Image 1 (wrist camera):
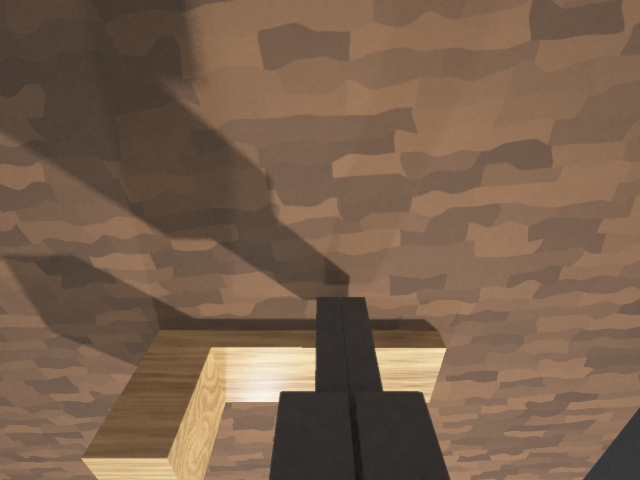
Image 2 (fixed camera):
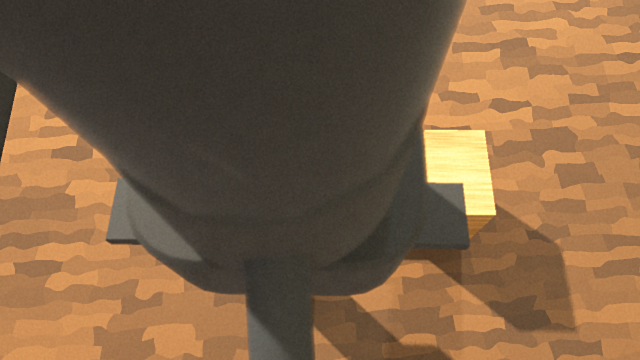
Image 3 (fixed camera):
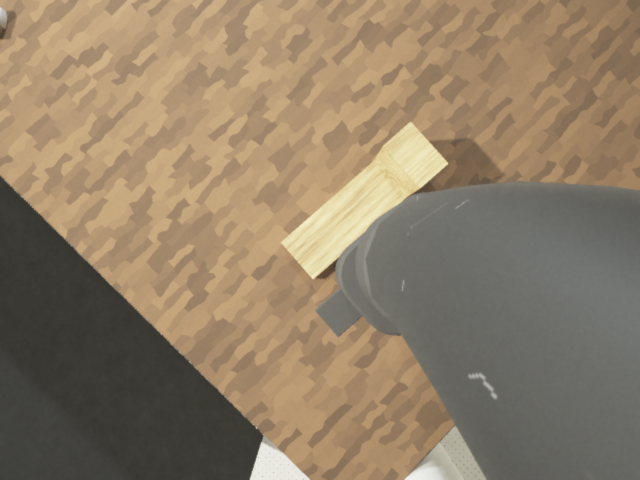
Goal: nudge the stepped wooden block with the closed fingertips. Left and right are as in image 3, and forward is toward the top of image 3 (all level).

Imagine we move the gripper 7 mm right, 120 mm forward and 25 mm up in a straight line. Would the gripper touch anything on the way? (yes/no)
yes
